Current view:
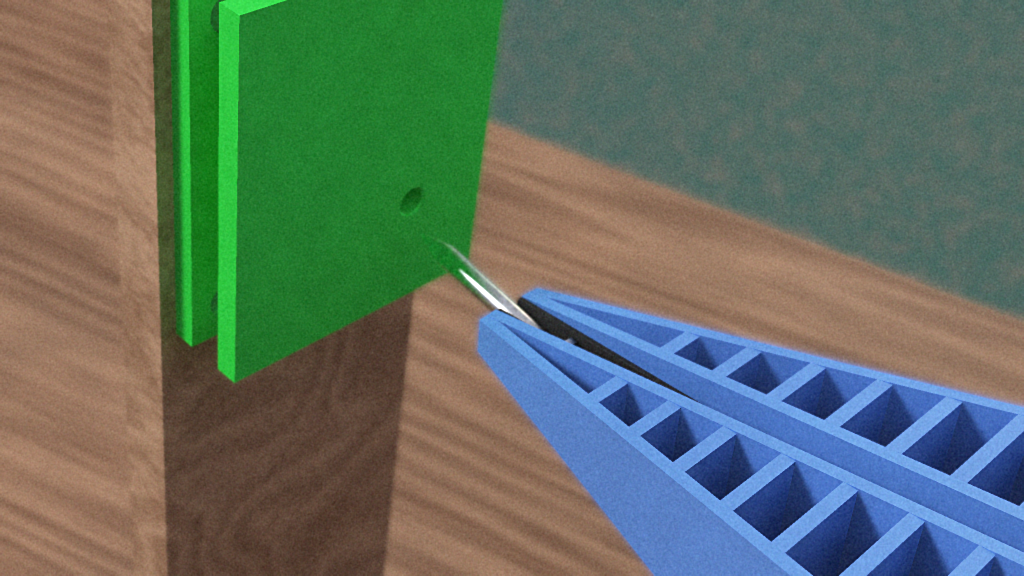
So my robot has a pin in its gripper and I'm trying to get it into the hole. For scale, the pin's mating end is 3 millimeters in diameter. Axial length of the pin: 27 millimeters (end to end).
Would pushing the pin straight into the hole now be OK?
No. Swing the pin's rear end 6° up in the image and 6° toward the camera, pivoting on its tip. Move the pin 3 mm up in the image and 3 mm away from the camera. Then push it straight in.
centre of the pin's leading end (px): x=422, y=234
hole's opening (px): x=412, y=201
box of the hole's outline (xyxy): [401, 188, 422, 214]
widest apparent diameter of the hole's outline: 29 px
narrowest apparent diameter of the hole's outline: 17 px
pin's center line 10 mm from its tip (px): x=472, y=279
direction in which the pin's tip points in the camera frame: [-0.68, -0.61, 0.40]
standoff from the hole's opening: 6 mm
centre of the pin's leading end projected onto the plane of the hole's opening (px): x=391, y=212
